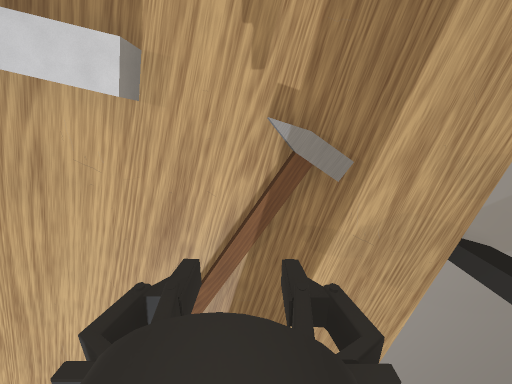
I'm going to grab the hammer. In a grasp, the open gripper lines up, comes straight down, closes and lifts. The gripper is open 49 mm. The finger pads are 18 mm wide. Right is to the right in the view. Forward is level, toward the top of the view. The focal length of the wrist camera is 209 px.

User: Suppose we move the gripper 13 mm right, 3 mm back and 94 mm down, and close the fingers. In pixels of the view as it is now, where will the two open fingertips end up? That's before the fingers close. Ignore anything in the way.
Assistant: (237, 214) and (284, 214)

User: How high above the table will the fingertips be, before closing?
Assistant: 7 mm

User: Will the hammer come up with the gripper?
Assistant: Yes.
